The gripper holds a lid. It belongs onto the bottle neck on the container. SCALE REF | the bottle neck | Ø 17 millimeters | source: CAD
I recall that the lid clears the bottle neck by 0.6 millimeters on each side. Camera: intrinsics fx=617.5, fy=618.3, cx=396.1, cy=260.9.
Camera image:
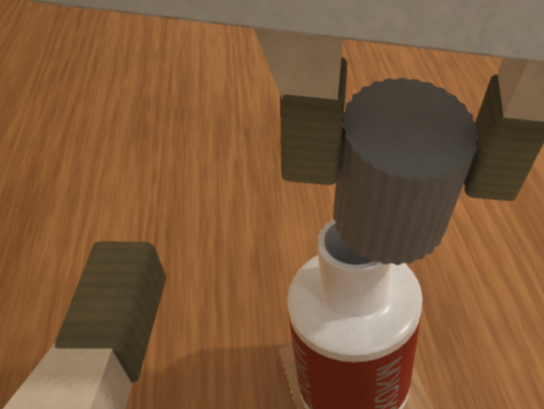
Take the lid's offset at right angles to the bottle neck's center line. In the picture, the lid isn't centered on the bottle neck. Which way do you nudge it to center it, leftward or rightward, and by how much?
Leftward, 7.3 mm

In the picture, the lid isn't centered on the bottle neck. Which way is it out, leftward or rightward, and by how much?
Rightward, 7.3 mm

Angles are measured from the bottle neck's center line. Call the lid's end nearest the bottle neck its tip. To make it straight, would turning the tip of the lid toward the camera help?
Yes

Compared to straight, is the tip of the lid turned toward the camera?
No

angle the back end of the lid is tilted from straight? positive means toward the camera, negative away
+7.4°

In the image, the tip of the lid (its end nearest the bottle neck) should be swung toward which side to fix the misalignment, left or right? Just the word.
right

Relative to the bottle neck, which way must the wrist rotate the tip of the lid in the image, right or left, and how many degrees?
Right, 5.3 degrees
